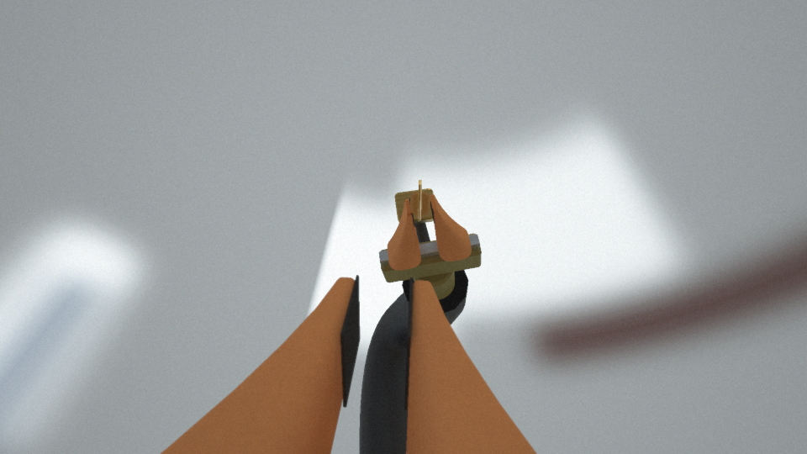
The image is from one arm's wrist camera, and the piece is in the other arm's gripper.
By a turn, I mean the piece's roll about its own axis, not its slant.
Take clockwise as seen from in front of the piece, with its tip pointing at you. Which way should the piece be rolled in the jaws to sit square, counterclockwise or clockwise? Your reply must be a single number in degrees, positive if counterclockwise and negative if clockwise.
12
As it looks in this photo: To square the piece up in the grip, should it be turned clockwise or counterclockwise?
Counterclockwise
